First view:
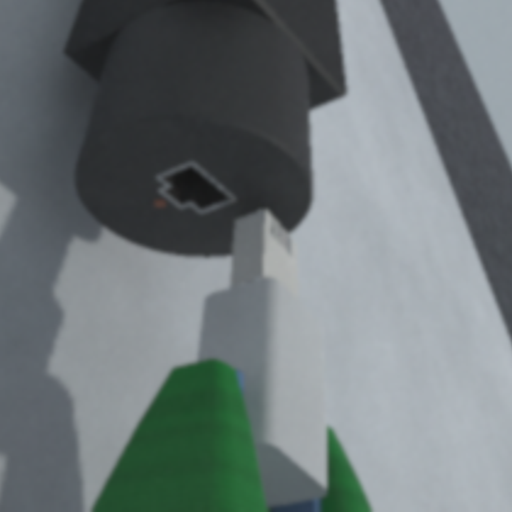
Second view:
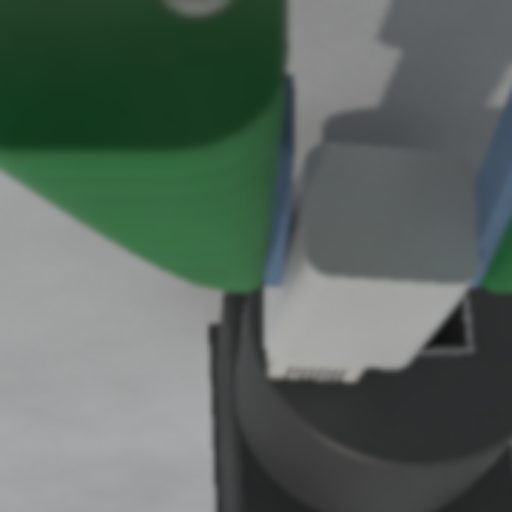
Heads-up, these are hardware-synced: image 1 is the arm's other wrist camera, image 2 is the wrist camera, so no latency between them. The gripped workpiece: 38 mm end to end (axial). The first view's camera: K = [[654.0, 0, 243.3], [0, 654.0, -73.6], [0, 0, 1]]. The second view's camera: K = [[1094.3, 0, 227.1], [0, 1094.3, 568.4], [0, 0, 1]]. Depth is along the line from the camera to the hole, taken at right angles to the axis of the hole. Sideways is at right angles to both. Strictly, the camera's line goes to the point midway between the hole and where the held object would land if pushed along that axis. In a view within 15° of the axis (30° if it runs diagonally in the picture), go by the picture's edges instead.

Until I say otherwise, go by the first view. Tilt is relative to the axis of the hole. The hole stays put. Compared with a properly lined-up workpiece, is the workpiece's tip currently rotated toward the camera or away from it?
The tip is rotated 5° away from the camera.
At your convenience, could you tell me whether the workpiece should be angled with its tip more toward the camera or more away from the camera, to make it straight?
Toward
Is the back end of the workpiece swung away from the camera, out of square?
No
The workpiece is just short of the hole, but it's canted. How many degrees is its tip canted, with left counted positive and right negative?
-2°
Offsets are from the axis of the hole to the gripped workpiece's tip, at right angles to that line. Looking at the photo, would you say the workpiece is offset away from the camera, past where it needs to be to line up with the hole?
Yes
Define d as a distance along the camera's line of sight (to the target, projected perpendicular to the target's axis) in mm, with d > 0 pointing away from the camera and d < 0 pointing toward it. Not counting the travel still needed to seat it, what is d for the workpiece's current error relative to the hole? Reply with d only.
9.2
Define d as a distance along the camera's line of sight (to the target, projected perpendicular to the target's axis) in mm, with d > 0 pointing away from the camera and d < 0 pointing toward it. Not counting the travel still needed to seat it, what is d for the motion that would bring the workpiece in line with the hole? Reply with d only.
-9.2
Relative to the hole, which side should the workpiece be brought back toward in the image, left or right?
Left
